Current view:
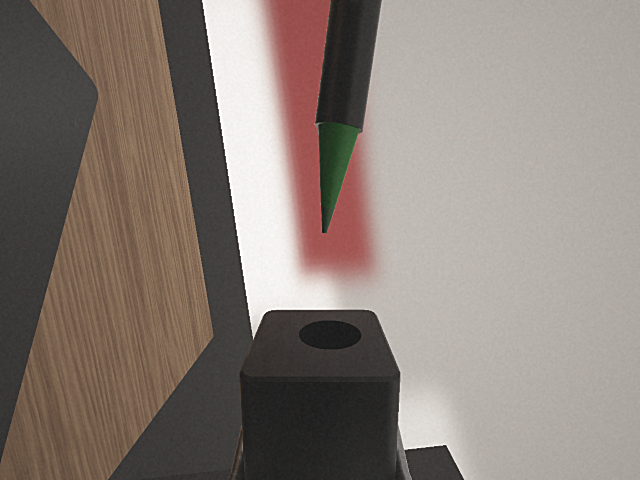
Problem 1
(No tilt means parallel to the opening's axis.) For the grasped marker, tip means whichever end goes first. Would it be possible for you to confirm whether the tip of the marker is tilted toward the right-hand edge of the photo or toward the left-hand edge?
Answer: It is tilted toward the left-hand edge.
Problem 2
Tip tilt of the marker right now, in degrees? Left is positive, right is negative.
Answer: +7.6°
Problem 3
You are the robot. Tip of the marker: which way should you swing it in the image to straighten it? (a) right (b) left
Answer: a
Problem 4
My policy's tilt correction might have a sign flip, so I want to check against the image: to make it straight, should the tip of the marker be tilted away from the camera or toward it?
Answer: The tip should be tilted away from the camera.
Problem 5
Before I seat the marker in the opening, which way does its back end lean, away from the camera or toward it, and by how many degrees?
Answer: Away from the camera, by 3.5 degrees.
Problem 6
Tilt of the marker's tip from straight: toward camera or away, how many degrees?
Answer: Toward, 3.5°
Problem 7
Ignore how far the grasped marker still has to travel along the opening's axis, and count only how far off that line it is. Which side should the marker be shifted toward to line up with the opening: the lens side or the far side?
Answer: the lens side
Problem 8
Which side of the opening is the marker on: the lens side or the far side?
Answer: the far side
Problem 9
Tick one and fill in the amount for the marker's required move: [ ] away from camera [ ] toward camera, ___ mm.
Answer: Toward camera, 6 mm
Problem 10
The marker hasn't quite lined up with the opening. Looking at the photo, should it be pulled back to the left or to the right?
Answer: It should be pulled back to the right.
